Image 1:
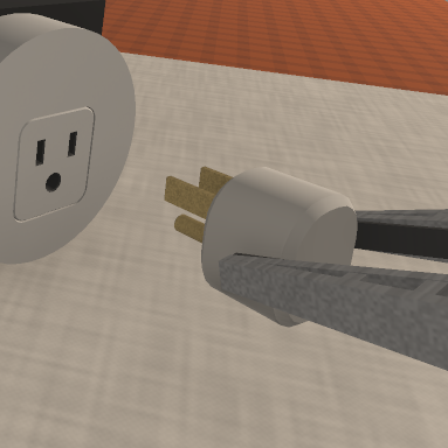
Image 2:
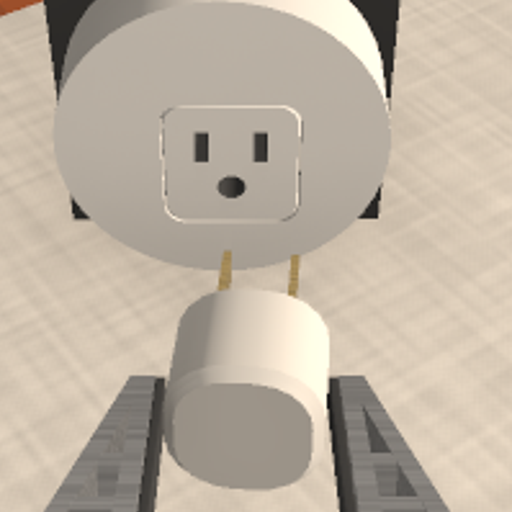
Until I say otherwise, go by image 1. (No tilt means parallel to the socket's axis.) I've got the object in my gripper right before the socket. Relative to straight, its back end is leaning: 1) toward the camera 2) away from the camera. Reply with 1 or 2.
1
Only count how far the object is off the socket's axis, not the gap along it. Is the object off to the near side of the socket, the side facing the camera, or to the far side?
far
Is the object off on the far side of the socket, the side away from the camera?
Yes
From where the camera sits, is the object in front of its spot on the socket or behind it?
behind
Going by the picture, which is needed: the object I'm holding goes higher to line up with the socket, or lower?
lower
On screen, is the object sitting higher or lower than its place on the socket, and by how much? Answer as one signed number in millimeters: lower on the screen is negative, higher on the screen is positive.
+6.5 mm
